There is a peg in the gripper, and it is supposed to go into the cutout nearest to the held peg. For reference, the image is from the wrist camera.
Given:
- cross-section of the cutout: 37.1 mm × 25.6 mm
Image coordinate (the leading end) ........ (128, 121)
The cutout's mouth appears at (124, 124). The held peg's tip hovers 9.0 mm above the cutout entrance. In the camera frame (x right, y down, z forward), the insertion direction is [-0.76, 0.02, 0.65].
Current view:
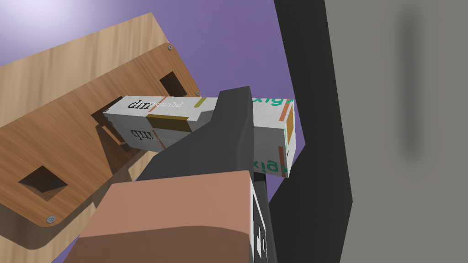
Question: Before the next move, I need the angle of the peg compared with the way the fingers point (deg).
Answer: 70°
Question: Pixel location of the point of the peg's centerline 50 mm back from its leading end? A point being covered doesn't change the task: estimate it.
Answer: (179, 127)
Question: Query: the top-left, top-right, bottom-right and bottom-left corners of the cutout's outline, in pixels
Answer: (90, 115), (121, 95), (151, 132), (127, 153)
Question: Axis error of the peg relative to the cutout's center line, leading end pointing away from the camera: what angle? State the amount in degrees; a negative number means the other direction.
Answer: -13
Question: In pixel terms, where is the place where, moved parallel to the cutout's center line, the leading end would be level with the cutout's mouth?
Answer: (123, 122)
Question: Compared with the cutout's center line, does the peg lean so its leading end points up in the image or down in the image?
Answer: Up
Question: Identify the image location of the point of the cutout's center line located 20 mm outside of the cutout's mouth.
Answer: (135, 123)
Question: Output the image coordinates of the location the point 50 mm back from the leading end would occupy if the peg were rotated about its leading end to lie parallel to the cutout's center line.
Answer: (162, 117)
